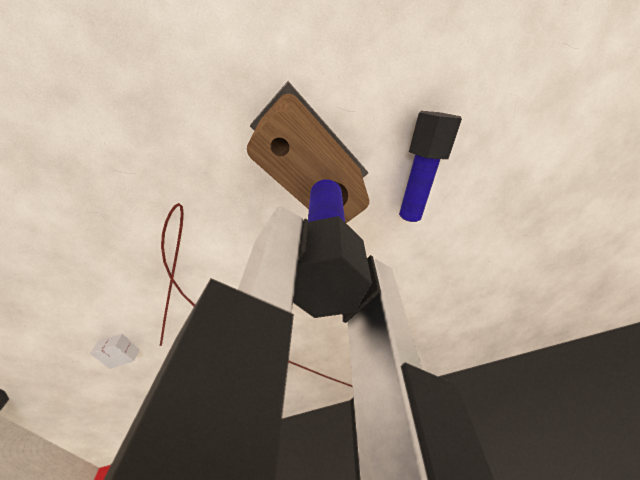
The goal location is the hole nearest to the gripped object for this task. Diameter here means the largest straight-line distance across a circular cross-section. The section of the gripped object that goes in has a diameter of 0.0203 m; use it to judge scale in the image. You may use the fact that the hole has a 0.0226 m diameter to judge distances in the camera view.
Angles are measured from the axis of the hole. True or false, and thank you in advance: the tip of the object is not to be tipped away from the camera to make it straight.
True
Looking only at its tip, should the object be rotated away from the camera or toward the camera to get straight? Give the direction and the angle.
Toward the camera, 4.0°
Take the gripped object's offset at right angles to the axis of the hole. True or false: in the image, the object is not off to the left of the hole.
False
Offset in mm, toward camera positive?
5.0 mm
